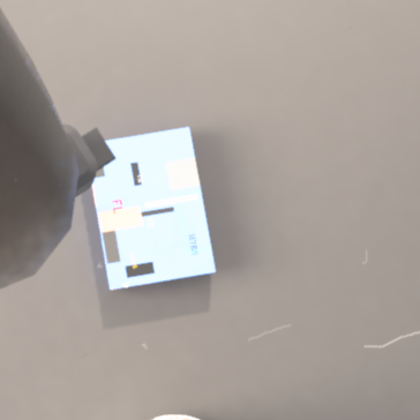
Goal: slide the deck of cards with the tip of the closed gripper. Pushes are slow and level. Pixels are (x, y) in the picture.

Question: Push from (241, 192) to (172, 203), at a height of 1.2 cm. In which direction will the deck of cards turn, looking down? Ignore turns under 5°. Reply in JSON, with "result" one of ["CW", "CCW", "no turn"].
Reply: {"result": "no turn"}
